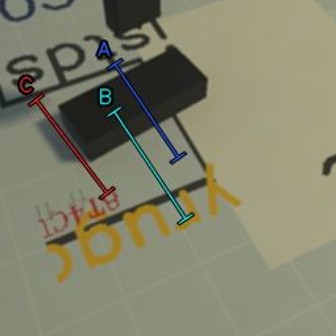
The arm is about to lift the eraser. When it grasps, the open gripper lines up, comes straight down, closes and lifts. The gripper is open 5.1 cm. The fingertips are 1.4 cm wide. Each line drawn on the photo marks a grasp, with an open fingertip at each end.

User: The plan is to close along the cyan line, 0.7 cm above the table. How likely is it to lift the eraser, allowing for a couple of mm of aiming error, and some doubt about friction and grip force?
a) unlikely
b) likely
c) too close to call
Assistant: a
